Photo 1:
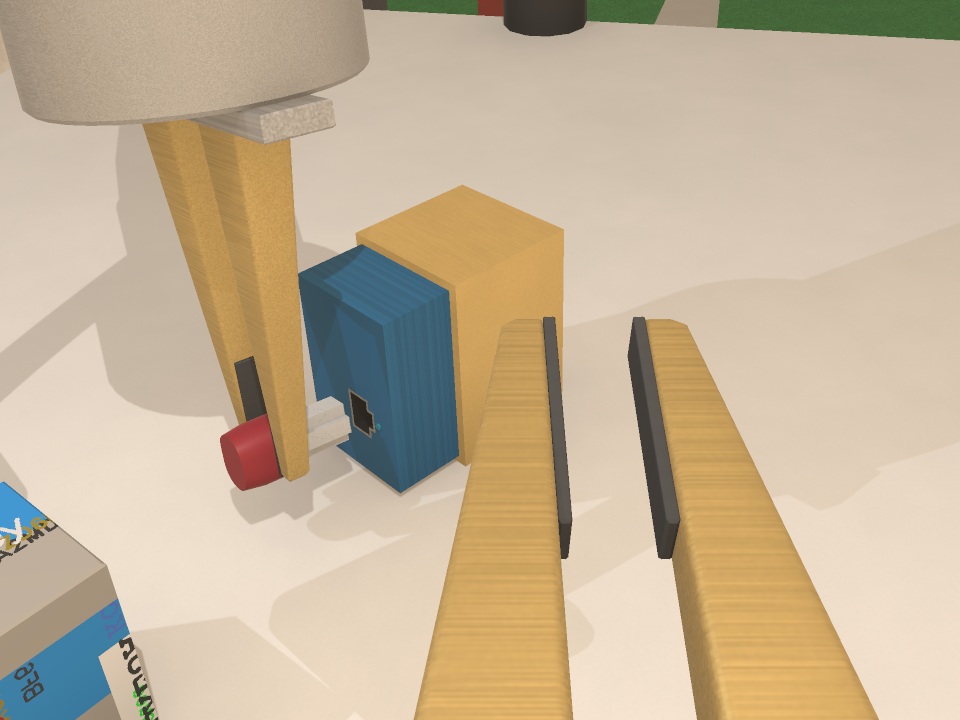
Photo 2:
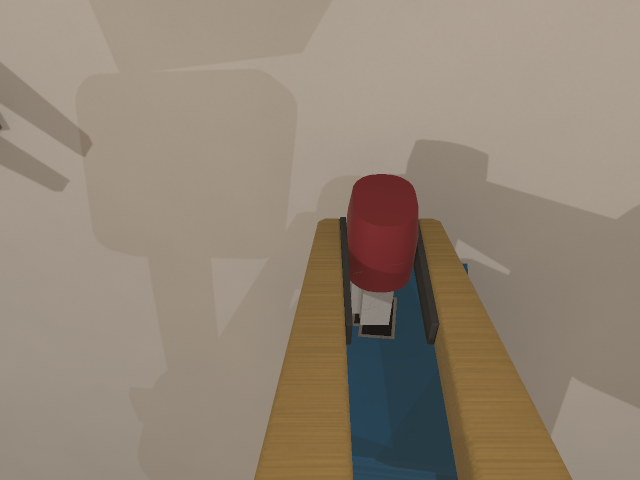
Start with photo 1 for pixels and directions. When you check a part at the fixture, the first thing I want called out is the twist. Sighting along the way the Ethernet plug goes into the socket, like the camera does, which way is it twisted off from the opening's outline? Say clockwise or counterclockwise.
counterclockwise

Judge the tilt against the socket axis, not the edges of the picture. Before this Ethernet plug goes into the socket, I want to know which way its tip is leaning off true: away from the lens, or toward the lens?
Toward the lens

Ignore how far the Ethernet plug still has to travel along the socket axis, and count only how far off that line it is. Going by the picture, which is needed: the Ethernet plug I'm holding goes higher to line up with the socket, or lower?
lower

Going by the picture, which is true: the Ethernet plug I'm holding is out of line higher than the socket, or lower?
higher

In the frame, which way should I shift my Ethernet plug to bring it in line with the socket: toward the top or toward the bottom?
bottom

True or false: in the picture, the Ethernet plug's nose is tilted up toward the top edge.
False

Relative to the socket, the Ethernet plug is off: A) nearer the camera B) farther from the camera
A

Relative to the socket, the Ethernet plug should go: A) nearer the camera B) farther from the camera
B

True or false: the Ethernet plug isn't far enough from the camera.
True
